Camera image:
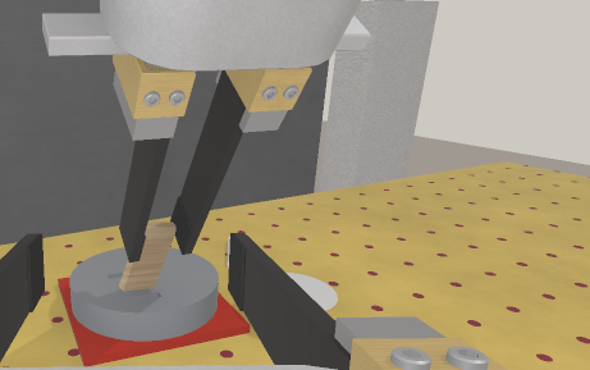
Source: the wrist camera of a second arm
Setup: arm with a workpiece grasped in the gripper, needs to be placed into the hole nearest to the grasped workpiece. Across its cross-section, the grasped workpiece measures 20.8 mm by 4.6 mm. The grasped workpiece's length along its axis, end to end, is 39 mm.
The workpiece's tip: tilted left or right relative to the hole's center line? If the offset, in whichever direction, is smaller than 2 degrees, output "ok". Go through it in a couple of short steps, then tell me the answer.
Tip at [136, 287]
30 mm back along its center line: [154, 239]
If it were straight, that would be at [135, 235]
The difference has a component of 19.2 px right
At about 1.97 px/mm, that's 19.2 / 1.97 = 9.7 mm
Its rear end leans asin(9.7 / 30) = 19° that way, so its tip points left
Answer: left
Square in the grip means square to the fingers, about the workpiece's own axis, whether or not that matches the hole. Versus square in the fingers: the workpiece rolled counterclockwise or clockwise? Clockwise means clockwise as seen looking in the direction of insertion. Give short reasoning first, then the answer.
Across its tip, its midline runs from [120, 289] to [151, 285]
Square in the fingers, that would run from [118, 285] to [154, 289]
So it's rolled about 16° counterclockwise
Answer: counterclockwise
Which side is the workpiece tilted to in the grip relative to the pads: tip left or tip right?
left
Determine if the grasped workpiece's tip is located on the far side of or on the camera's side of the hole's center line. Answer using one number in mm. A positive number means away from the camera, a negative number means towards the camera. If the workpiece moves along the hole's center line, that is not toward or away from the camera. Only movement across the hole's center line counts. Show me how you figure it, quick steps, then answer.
Tip at [136, 287], hole at [140, 297]
Gap along the axis ≈ 4.2 mm
Pushed straight in, it lands at [136, 294]
Its miss has a component of 3.5 px away from the camera
Scale that way ≈ 0.91 px/mm
Offset = 3.5 / 0.91 = 3.8 mm
Answer: 3.8
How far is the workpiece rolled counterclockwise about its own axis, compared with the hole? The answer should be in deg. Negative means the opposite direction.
18
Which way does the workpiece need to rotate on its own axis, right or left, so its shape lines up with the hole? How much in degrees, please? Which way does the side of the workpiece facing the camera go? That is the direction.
left, 18 degrees
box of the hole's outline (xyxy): [119, 292, 162, 303]
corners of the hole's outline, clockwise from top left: [119, 298], [158, 292], [162, 296], [122, 303]
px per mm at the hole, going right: 1.9
